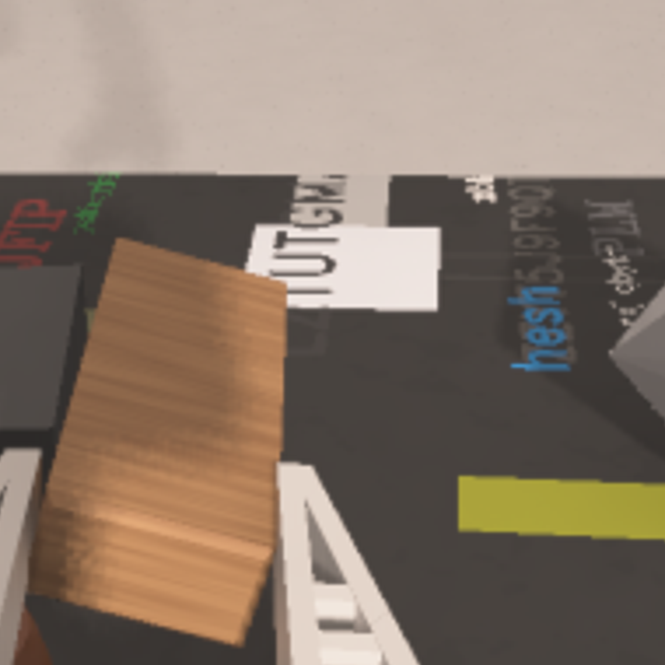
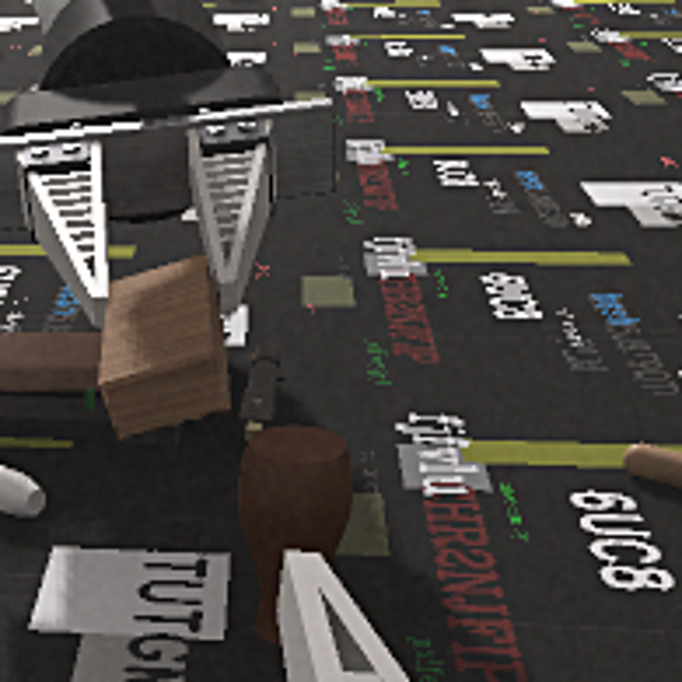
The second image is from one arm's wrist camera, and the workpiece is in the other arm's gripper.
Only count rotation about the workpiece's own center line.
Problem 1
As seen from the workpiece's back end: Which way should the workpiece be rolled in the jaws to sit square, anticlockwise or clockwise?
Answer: anticlockwise

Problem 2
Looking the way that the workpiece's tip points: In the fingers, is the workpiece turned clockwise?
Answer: yes

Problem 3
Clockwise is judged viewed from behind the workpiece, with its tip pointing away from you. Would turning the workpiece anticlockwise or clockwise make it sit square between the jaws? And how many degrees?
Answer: anticlockwise, 12 degrees
